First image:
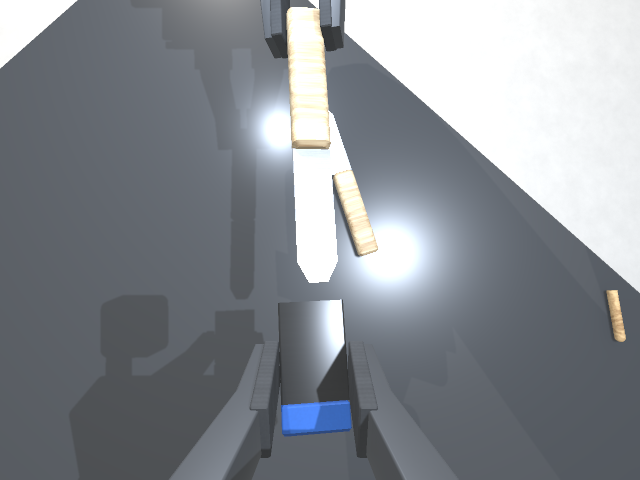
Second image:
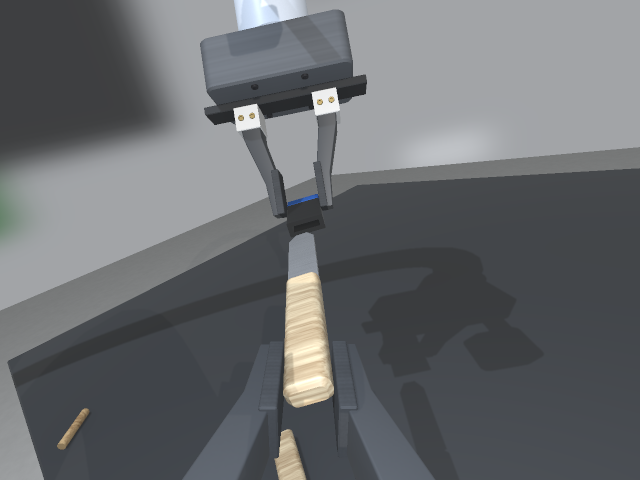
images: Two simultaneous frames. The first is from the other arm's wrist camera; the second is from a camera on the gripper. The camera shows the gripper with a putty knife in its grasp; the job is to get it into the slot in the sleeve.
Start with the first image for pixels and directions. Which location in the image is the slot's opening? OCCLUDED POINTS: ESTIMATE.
[309, 301]
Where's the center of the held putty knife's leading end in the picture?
[318, 282]
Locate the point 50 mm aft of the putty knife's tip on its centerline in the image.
[312, 163]
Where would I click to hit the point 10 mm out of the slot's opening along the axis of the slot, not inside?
[308, 275]
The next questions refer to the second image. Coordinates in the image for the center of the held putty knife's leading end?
[301, 234]
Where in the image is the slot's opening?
[306, 225]
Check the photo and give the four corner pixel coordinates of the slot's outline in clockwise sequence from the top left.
[291, 226], [318, 219], [320, 225], [293, 232]
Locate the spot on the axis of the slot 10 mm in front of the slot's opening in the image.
[306, 232]
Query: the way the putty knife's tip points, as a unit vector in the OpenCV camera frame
[-0.05, -0.44, 0.90]
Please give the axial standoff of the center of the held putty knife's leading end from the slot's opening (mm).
7.4 mm
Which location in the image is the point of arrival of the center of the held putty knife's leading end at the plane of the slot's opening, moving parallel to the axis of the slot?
[301, 230]
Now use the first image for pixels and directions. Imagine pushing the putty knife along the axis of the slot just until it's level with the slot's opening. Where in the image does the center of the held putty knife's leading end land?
[319, 301]
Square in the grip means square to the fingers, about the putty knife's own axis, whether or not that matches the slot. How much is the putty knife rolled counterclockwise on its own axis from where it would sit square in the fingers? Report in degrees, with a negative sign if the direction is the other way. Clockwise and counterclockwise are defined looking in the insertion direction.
19
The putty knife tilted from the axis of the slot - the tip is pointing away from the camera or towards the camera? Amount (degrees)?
Towards, 1 degree
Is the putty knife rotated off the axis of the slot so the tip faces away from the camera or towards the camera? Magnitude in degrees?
Towards, 1 degree
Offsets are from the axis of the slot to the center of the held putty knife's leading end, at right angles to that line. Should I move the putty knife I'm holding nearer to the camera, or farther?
I should move it nearer.
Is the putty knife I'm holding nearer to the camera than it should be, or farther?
It's farther than it should be.
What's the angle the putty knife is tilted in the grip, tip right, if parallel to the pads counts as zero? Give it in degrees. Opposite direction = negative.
2
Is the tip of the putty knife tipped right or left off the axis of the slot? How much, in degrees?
0 degrees
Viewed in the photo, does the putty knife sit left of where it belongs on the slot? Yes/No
No
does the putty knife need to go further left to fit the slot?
yes
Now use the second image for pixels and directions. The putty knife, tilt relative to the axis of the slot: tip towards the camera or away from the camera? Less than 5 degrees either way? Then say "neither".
neither
